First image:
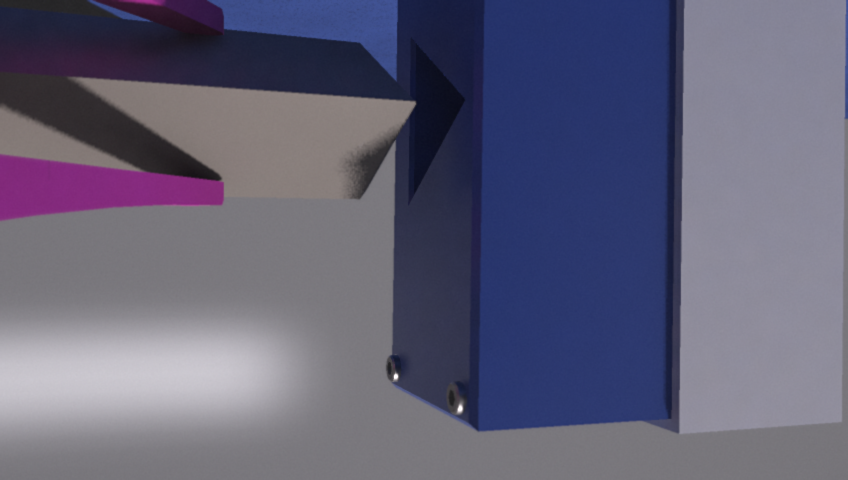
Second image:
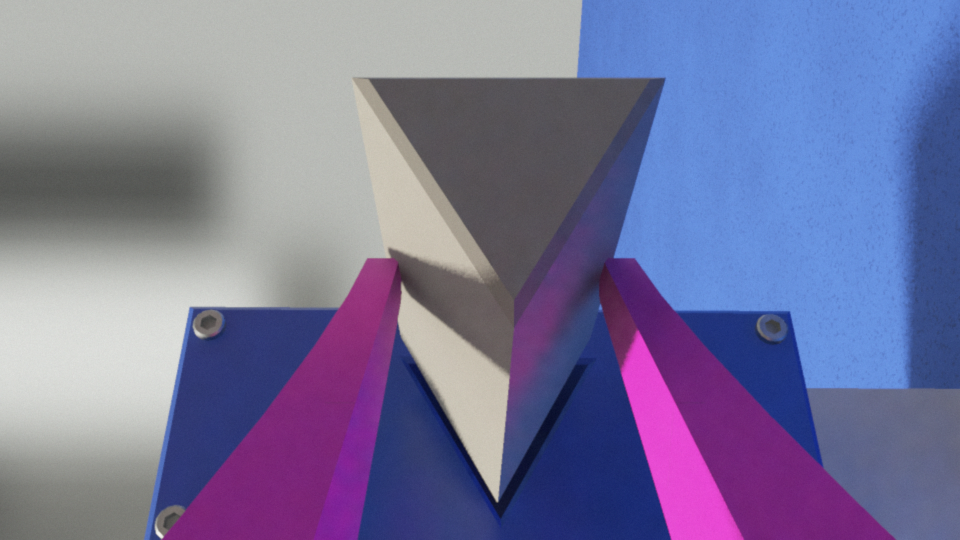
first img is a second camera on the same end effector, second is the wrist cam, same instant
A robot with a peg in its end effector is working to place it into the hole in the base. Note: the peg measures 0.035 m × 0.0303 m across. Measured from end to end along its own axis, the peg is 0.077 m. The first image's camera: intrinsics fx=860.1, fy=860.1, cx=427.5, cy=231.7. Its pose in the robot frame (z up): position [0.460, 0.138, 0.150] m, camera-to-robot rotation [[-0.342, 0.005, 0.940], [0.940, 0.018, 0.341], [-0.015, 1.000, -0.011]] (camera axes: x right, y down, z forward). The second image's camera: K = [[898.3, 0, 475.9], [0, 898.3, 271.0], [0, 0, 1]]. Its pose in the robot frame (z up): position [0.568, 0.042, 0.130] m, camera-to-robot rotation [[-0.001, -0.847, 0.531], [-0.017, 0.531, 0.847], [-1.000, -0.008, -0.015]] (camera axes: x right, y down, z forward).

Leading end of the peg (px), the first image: (381, 115)
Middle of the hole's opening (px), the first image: (426, 114)
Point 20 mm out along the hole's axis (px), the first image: (336, 108)
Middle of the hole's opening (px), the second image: (499, 410)
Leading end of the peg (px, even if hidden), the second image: (496, 391)
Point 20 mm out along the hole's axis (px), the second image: (503, 364)
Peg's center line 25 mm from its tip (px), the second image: (499, 338)
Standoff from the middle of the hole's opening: 10.4 mm
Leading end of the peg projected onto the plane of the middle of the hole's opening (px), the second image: (494, 414)
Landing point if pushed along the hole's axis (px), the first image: (427, 118)

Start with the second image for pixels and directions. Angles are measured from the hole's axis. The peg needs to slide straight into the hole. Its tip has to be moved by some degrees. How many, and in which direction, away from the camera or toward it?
5 degrees, toward the camera.

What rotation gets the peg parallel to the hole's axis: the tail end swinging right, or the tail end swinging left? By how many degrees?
0 deg

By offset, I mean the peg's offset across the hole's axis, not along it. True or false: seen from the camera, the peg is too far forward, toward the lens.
True

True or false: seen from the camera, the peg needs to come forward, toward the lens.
False

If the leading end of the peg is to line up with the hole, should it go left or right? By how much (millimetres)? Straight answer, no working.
0.9 mm right

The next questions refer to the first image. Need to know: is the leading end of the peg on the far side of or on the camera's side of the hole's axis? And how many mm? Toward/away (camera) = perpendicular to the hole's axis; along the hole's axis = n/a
0.9 mm to the camera's side

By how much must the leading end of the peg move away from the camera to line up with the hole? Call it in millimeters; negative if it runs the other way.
0.9

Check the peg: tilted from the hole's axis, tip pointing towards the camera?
No

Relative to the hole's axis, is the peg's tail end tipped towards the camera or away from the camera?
Towards
